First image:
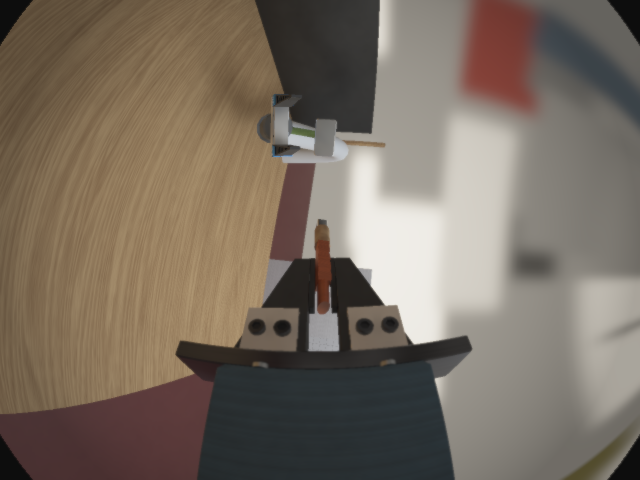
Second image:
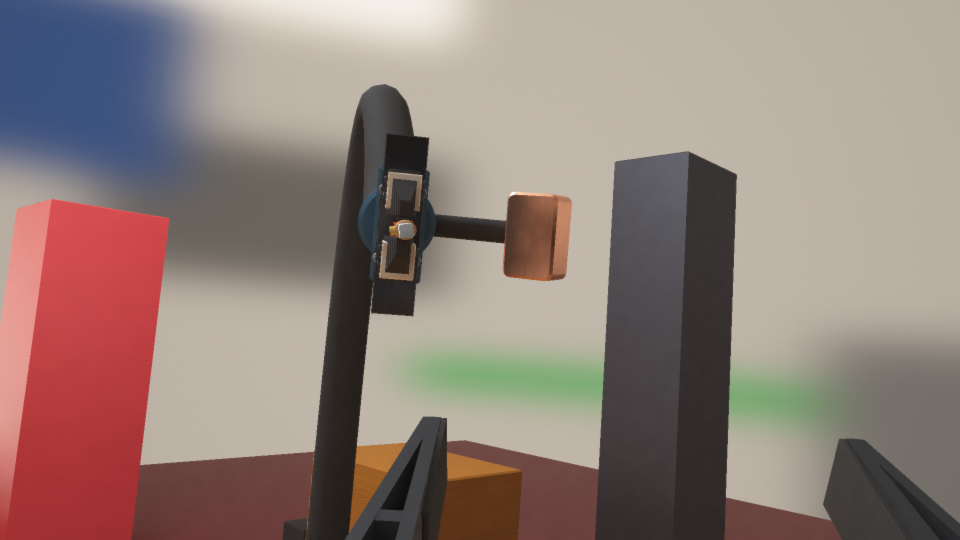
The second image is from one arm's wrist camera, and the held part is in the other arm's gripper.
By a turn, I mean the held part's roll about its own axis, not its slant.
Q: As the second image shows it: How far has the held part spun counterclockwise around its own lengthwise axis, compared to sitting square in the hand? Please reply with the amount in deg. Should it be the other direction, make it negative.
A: 12
